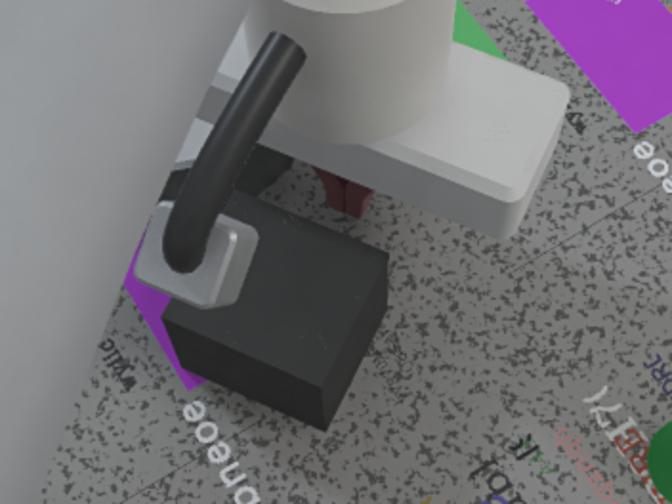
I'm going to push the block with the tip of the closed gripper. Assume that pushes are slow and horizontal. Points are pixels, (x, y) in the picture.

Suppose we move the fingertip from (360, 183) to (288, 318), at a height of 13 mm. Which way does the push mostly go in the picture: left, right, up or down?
down

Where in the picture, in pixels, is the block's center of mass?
(280, 312)

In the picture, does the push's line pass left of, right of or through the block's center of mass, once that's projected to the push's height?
Through it

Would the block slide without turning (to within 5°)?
Yes.
